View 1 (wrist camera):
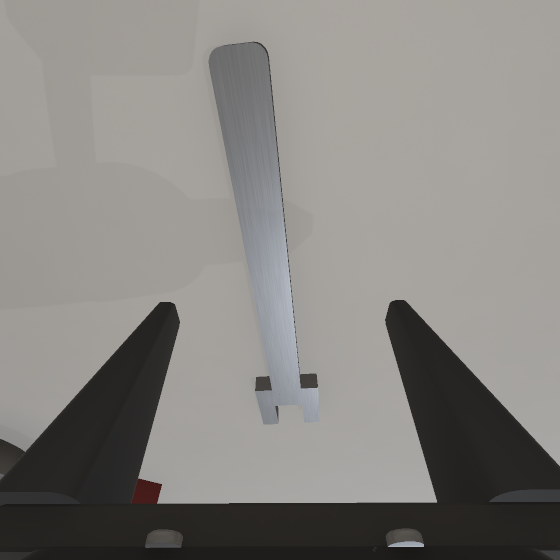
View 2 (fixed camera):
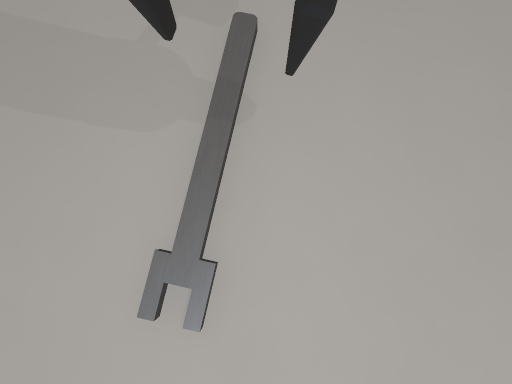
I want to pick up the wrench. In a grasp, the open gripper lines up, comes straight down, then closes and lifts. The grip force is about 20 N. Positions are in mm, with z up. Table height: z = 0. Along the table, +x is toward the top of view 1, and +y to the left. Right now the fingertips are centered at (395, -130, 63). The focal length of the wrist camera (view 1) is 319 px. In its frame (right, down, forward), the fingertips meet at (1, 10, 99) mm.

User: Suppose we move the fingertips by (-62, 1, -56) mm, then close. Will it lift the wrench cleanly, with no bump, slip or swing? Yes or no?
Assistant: Yes

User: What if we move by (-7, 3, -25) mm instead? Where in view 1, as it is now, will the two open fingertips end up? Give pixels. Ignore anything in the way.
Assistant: (188, 280) and (357, 279)

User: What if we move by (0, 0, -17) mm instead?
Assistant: (190, 278) and (374, 277)

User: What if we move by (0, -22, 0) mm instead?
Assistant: (248, 313) and (458, 311)
